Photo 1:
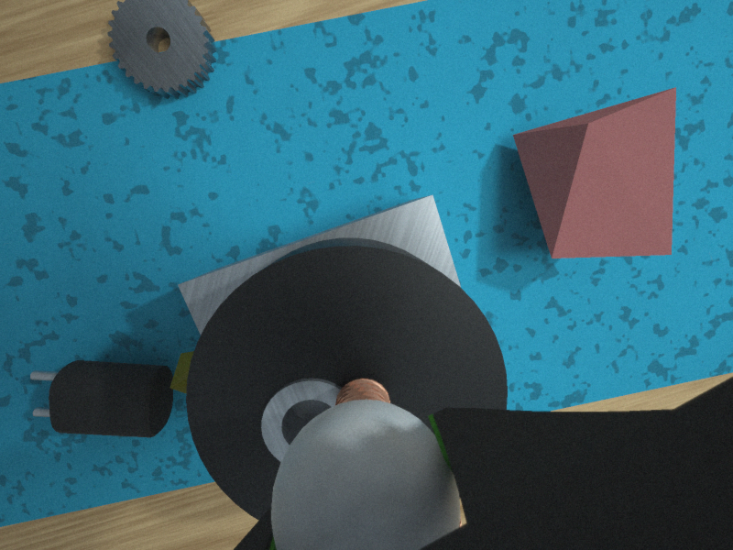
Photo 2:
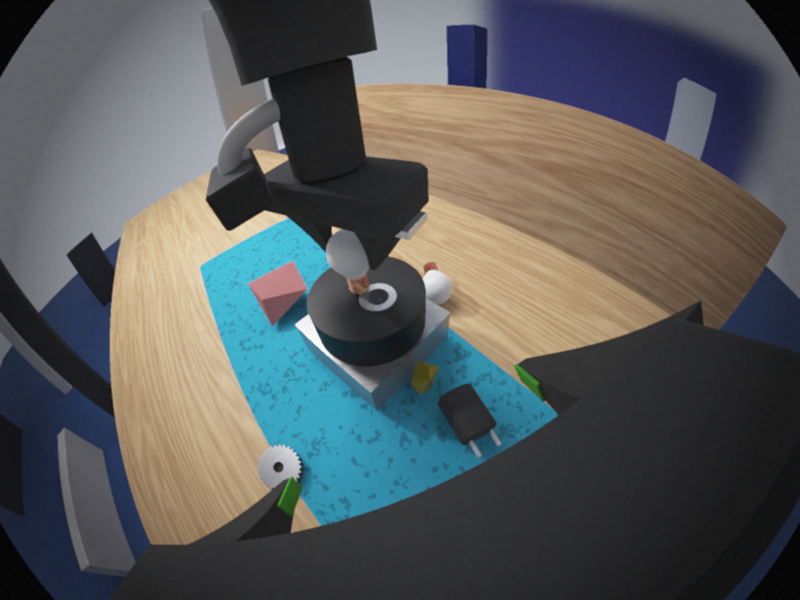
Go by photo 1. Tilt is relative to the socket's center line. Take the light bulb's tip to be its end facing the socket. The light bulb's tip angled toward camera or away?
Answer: away
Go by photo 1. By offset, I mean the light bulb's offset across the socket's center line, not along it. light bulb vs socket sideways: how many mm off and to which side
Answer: 15 mm, right
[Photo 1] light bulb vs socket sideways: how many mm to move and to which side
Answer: 15 mm, left
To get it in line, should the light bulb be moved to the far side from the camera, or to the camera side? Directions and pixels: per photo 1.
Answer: To the far side from the camera, 10 mm.
